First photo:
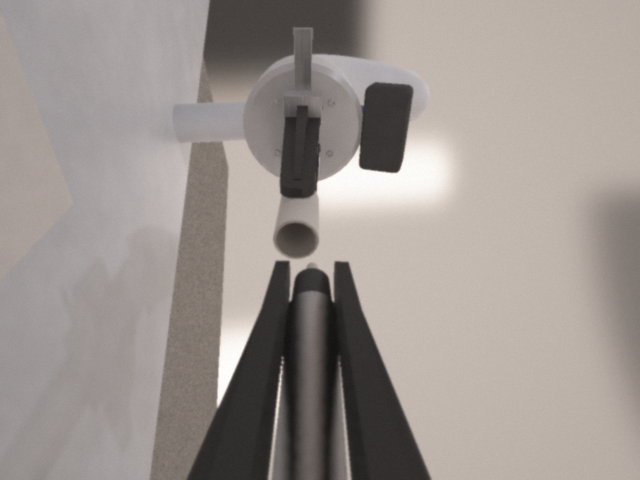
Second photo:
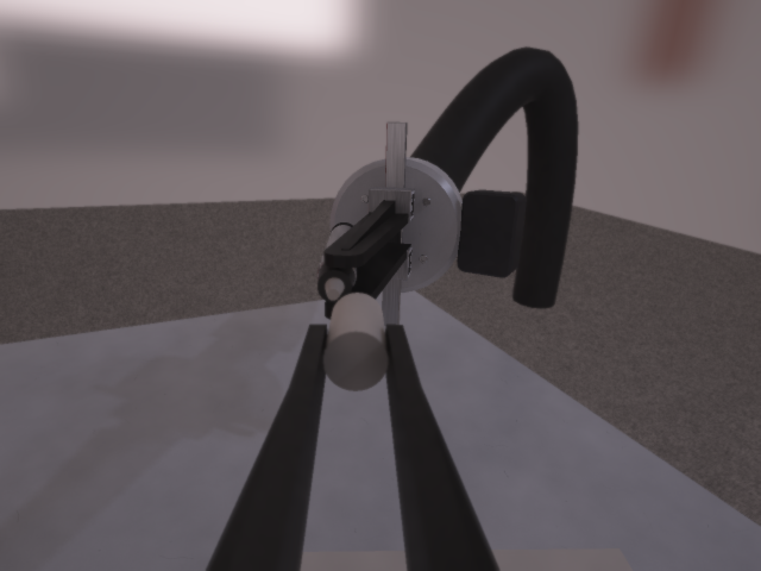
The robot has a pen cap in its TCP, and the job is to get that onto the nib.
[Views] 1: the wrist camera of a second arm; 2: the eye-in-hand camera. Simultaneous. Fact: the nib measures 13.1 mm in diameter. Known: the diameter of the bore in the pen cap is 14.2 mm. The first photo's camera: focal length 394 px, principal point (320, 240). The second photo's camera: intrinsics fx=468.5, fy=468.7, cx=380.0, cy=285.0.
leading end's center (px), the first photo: (296, 240)
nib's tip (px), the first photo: (312, 267)
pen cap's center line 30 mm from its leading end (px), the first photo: (299, 204)
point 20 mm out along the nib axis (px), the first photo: (312, 238)
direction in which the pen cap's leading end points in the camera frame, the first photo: [0.00, 0.50, -0.86]
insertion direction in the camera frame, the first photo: [0.01, 0.51, -0.86]
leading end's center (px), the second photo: (357, 317)
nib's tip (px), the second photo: (333, 294)
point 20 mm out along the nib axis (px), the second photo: (329, 315)
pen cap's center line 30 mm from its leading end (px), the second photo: (356, 356)
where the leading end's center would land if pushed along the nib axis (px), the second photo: (357, 311)
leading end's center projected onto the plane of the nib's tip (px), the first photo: (295, 247)
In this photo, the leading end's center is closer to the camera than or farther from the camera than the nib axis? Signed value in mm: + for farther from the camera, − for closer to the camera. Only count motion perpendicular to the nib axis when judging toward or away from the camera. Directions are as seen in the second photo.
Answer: 5
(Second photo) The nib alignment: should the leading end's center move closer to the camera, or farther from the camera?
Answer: closer
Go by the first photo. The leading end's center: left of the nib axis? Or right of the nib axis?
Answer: left
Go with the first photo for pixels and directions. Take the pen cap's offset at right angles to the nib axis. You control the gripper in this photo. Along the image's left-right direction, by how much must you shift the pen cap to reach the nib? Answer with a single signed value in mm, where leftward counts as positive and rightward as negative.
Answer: -6 mm
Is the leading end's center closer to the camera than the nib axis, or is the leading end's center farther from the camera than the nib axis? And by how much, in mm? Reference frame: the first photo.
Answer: closer, 8 mm
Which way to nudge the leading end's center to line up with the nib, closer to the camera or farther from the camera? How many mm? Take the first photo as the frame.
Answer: farther, 8 mm
